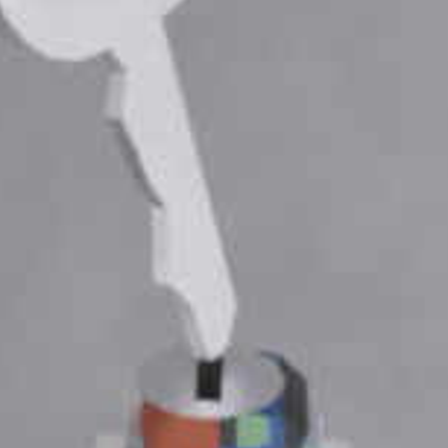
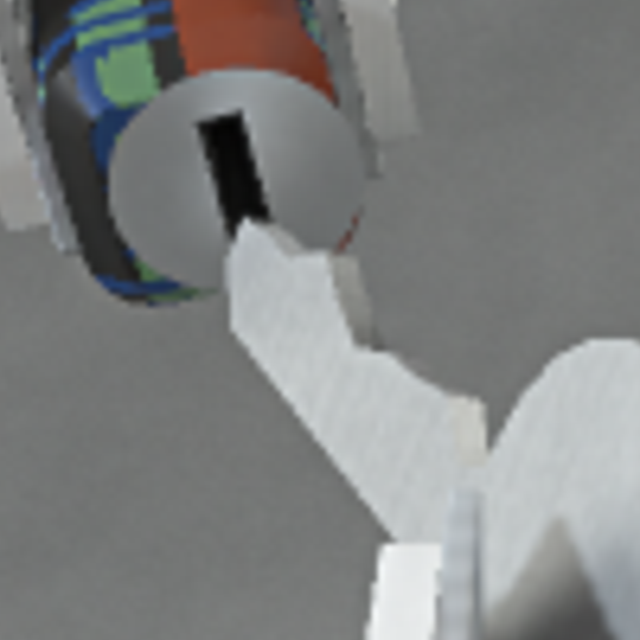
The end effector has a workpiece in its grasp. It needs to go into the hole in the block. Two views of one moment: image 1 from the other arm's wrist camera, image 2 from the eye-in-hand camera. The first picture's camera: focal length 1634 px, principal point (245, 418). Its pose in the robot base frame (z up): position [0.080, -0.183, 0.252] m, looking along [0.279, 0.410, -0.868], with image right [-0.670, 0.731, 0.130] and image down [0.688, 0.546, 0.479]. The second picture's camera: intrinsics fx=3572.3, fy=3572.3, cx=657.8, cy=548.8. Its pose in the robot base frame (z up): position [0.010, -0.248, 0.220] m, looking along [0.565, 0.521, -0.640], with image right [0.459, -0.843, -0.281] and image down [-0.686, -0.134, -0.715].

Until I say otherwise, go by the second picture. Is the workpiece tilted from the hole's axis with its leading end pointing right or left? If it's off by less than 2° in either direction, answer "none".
Left
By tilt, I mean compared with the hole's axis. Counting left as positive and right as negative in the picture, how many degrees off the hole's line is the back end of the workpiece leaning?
-15°
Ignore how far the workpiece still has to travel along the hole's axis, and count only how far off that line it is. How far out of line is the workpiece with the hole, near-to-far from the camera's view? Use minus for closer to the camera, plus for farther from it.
+3.0 mm
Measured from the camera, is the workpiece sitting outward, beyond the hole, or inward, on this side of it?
Outward
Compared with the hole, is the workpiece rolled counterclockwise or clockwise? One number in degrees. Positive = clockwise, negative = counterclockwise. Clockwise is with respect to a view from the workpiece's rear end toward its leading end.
36
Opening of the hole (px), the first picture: (209, 379)
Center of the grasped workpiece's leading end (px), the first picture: (211, 352)
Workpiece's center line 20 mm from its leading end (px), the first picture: (157, 158)
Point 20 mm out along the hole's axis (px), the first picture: (215, 180)
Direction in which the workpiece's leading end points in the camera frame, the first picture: [0.23, 0.84, 0.49]
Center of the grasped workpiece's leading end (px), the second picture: (251, 240)
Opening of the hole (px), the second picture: (237, 182)
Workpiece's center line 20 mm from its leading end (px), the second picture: (392, 412)
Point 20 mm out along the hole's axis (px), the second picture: (275, 380)
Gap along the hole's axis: 1.2 mm
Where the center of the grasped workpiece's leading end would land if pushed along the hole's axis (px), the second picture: (249, 229)
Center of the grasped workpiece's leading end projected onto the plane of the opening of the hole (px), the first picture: (210, 363)
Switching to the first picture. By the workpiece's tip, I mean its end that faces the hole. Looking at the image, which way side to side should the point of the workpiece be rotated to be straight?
Left
